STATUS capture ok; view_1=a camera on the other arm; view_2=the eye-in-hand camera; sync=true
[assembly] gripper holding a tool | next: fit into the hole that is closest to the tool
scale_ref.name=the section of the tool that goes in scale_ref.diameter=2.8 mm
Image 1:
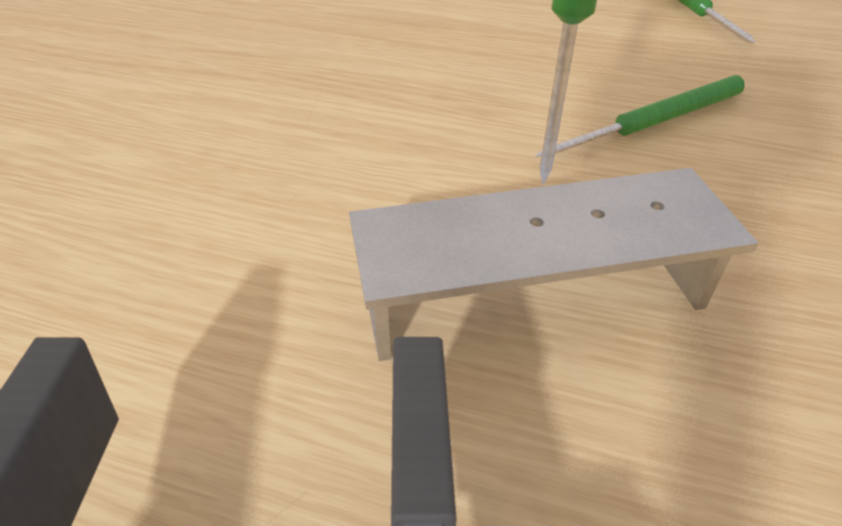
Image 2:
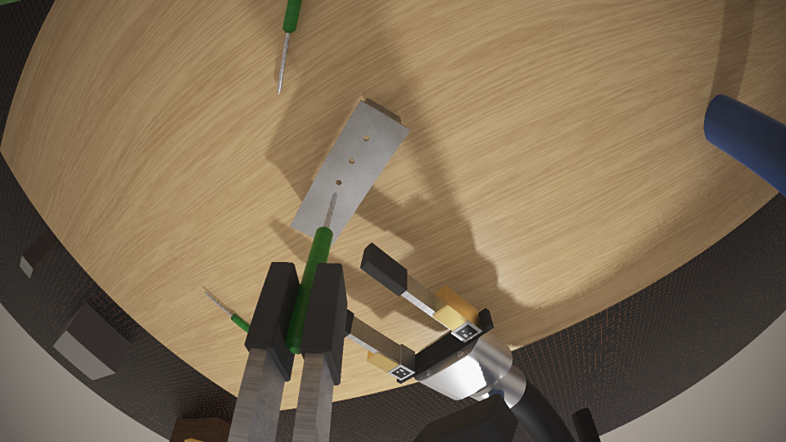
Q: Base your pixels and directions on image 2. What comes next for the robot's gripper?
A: It's lined up and straight, so push it straight in.
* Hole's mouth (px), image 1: (536, 222)
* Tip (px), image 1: (543, 183)
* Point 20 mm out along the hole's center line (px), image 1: (549, 150)
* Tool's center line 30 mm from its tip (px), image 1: (565, 54)
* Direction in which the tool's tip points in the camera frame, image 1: [0.01, 0.72, 0.70]
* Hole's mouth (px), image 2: (338, 182)
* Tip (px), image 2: (335, 192)
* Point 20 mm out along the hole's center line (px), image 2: (333, 200)
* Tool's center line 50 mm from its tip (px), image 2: (319, 250)
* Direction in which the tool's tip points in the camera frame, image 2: [-0.02, -0.56, 0.83]
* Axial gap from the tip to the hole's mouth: 0.0112 m
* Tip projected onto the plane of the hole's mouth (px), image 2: (338, 182)
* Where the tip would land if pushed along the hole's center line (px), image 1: (536, 222)
